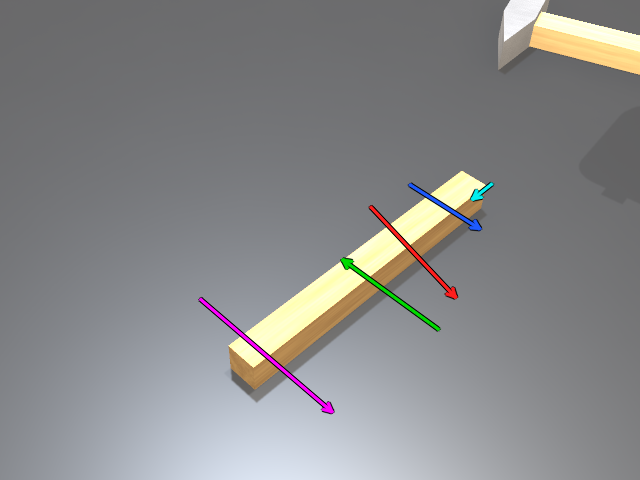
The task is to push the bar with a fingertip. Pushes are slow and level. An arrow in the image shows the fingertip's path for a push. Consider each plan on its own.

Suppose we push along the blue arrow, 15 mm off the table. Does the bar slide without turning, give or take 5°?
No.

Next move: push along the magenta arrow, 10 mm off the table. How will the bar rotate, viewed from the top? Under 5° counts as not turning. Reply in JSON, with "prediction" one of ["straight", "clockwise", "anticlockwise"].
{"prediction": "anticlockwise"}
